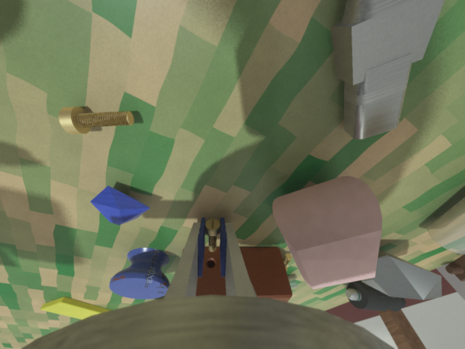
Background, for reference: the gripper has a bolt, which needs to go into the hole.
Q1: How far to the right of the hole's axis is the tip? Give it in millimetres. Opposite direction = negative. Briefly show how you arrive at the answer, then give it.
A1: Tip at (212, 248), hole at (211, 263)
Gap along the axis ≈ 12.2 mm
Pushed straight in, it lands at (212, 258)
Its miss has a component of 1.1 px to the right
Scale that way ≈ 1.48 px/mm
Offset = 1.1 / 1.48 = 0.7 mm
=> +0.7
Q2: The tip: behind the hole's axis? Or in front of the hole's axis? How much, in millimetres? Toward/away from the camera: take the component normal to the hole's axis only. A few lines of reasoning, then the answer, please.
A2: Tip at (212, 248), hole at (211, 263)
Gap along the axis ≈ 12.2 mm
Pushed straight in, it lands at (212, 258)
Its miss has a component of 4.9 px away from the viewer
Scale that way ≈ 1.46 px/mm
Offset = 4.9 / 1.46 = 3.4 mm
=> 3.4 mm behind
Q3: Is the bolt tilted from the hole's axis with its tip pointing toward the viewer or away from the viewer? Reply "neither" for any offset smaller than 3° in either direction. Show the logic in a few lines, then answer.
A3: Tip at (212, 248)
20 mm back along its center line: (212, 227)
If it were straight, that would be at (213, 230)
The difference has a component of 3.6 px away from the viewer
At about 1.48 px/mm, that's 3.6 / 1.48 = 2.4 mm
Its tail end leans asin(2.4 / 20) = 7° that way, so its tip points toward the viewer
=> toward
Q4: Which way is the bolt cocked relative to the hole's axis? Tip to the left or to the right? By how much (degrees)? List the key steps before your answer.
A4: Tip at (212, 248)
20 mm back along its center line: (212, 227)
If it were straight, that would be at (213, 230)
The difference has a component of 0.3 px to the left
At about 1.73 px/mm, that's 0.3 / 1.73 = 0.2 mm
Its tail end leans asin(0.2 / 20) = 1° that way, so its tip points to the right
=> 1° right
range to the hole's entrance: 13.8 cm
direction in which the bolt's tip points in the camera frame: [-0.05, 0.84, 0.53]
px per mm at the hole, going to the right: 1.5
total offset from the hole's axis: 3.4 mm
